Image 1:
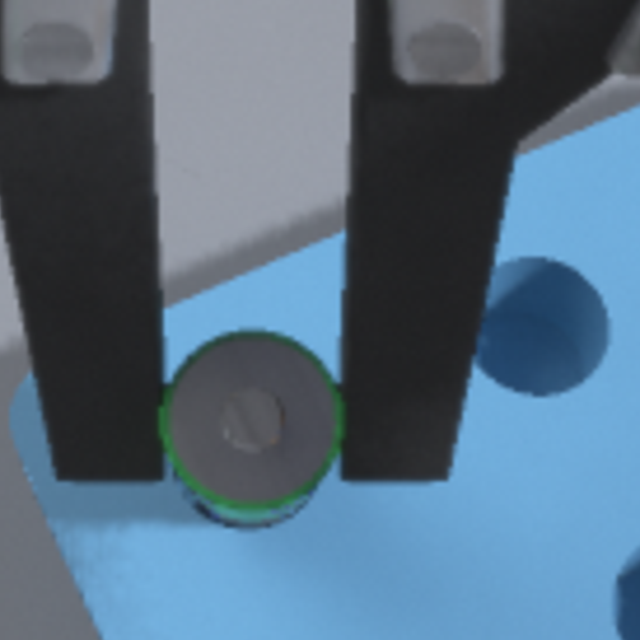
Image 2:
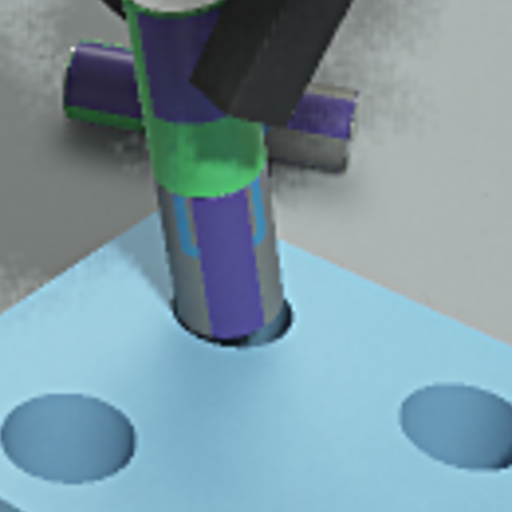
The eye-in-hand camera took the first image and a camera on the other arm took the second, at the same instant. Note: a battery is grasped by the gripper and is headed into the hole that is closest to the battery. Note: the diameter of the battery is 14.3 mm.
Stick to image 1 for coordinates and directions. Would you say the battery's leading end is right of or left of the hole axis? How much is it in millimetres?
right, 0.3 mm
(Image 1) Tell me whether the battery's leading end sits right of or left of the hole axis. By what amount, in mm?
right, 0.3 mm
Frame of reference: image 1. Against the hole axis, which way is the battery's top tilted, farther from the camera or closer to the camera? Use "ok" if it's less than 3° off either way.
closer
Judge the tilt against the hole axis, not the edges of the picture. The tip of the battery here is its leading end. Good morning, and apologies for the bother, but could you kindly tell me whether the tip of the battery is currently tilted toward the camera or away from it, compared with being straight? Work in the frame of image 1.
Away
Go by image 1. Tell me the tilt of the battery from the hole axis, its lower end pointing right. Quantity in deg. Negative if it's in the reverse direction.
0
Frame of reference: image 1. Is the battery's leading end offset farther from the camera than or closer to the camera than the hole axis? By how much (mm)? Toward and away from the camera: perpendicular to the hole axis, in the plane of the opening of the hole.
closer, 0.7 mm
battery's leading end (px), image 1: [250, 457]
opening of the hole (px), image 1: [247, 455]
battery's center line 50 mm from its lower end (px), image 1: [252, 419]
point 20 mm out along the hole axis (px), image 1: [247, 392]
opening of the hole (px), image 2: [232, 310]
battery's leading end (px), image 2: [230, 301]
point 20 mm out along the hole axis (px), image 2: [247, 180]
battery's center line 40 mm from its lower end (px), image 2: [192, 51]
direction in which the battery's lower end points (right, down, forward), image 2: [0.15, 0.85, 0.50]
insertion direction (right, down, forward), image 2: [-0.07, 0.91, 0.41]
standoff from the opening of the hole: 1.7 mm
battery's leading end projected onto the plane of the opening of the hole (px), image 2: [228, 312]
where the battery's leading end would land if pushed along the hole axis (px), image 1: [250, 462]
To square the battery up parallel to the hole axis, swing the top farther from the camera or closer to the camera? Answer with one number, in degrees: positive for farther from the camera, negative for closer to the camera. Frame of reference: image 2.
8
